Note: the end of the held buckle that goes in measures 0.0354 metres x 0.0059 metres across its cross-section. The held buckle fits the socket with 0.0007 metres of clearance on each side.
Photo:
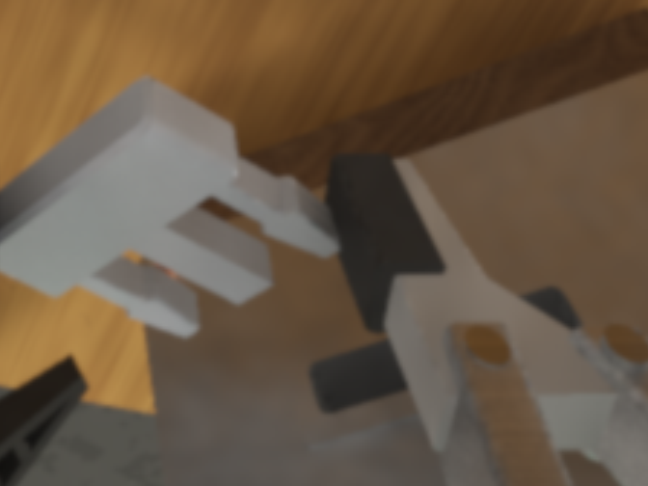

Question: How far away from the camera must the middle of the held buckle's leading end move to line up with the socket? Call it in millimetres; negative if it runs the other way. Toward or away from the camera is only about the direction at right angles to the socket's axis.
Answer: -11.8
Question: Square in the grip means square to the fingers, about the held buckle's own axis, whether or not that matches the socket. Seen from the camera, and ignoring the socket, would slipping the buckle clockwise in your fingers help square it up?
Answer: No
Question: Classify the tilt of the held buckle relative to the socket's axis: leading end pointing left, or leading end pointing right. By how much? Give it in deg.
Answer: Right, 27°
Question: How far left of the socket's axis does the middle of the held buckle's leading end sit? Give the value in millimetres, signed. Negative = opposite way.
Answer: 18.1
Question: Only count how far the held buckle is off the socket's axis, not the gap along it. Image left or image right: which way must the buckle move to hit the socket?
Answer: Image right
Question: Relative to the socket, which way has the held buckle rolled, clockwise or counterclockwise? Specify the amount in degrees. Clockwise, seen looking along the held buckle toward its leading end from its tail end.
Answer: Clockwise, 9°
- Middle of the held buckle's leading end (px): (255, 276)
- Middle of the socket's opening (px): (439, 350)
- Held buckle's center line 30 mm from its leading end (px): (92, 190)
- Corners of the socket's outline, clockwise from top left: (305, 364), (558, 283), (589, 333), (320, 416)
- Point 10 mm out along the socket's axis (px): (418, 305)
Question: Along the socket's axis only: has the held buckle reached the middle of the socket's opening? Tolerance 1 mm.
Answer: No
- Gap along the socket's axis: 13.4 mm
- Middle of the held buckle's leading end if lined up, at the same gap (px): (411, 290)
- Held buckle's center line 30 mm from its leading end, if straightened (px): (174, 136)
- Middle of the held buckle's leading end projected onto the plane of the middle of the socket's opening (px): (286, 330)
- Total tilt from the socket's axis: 27°
